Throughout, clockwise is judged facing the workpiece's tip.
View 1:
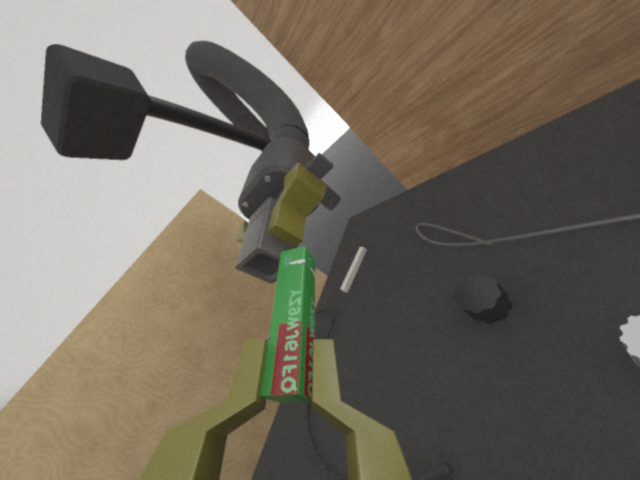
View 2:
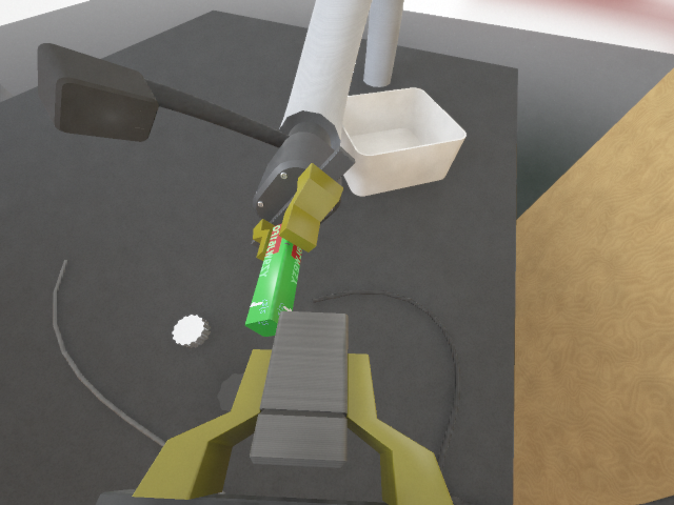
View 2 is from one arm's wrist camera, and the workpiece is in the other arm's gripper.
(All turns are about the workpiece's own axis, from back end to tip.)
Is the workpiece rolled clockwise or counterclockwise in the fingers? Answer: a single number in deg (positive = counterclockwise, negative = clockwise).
-22
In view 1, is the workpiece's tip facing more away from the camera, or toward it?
away
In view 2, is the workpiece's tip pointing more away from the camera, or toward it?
toward
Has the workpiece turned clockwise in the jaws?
yes
